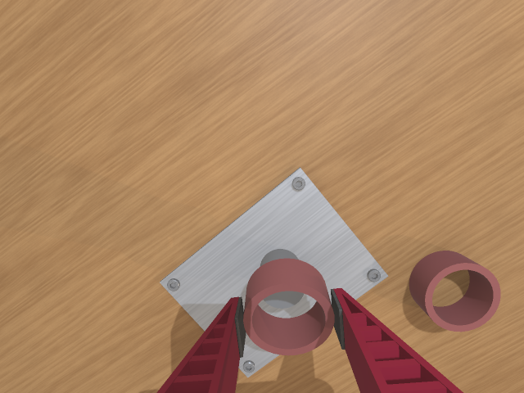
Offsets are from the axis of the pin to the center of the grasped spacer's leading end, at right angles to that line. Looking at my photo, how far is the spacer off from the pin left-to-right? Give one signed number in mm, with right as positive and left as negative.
+2 mm

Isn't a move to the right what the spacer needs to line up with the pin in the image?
No

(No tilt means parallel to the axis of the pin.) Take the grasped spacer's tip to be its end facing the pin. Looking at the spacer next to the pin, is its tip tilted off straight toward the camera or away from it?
Its tip is tilted off toward the camera.
